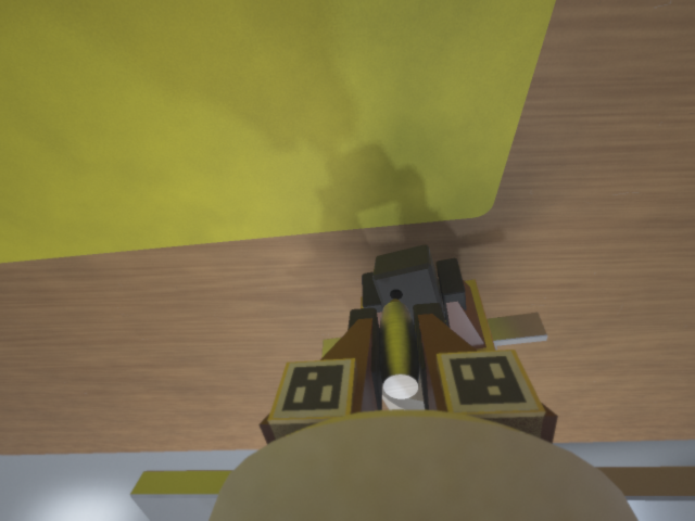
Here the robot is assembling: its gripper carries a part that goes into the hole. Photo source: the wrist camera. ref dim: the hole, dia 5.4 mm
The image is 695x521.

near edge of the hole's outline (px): (396, 289)
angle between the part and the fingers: 0 degrees
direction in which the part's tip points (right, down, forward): [0.08, -0.48, 0.87]
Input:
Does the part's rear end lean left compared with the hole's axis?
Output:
no
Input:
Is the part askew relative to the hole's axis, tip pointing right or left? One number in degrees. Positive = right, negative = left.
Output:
-4
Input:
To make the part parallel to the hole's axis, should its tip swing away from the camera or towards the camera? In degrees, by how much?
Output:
0 degrees
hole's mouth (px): (396, 294)
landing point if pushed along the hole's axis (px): (395, 294)
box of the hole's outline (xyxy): [389, 289, 402, 299]
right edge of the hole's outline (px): (402, 294)
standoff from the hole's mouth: 6.4 mm
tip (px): (395, 303)
